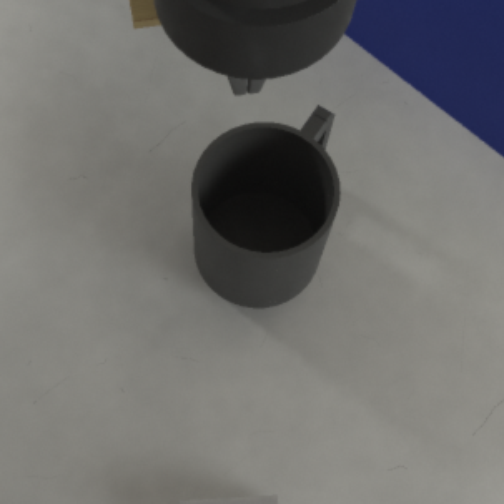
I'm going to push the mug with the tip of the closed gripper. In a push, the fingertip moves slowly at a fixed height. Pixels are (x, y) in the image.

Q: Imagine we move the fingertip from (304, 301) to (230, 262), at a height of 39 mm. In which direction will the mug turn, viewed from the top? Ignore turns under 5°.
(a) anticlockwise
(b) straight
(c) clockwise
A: c

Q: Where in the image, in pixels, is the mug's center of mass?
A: (265, 217)

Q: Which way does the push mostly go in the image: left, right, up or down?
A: left
